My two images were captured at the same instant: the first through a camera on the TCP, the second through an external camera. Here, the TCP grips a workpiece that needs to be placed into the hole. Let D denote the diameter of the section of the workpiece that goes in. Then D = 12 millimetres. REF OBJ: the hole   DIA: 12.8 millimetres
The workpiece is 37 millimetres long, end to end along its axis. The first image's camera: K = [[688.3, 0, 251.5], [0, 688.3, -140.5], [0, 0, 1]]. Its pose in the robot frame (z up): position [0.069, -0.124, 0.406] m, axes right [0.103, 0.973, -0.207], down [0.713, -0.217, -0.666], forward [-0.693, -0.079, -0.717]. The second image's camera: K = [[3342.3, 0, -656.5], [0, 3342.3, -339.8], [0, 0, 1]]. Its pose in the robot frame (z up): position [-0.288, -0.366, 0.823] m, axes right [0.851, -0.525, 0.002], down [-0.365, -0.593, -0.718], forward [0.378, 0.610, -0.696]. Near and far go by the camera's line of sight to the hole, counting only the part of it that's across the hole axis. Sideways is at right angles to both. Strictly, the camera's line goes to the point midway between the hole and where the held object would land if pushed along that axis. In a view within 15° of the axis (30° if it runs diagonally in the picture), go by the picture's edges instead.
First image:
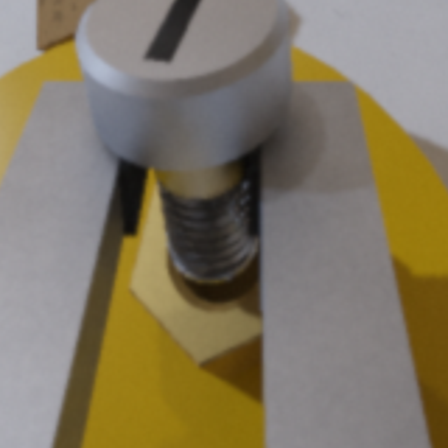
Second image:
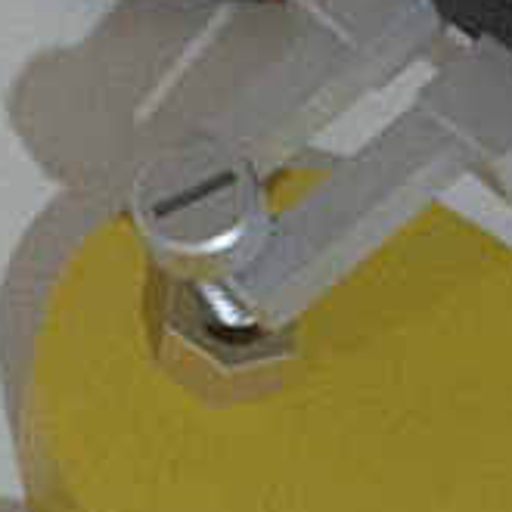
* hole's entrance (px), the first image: [220, 246]
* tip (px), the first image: [214, 240]
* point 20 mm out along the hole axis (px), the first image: [177, 199]
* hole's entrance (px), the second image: [232, 311]
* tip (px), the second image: [236, 298]
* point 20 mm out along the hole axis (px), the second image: [252, 247]
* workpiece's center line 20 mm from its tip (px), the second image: [214, 243]
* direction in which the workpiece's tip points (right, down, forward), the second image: [0.38, 0.63, 0.68]
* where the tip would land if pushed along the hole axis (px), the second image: [233, 310]
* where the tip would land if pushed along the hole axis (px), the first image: [221, 248]
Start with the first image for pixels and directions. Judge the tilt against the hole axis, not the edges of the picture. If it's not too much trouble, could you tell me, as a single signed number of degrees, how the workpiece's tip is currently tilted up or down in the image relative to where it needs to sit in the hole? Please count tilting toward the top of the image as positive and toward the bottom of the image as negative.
-22°
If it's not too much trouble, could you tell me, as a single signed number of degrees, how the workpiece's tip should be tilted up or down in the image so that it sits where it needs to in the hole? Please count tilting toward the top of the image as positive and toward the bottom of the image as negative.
+22°
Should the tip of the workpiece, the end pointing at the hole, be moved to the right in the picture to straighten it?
Yes
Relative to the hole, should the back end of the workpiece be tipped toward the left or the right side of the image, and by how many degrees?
Toward the left side, 7 degrees
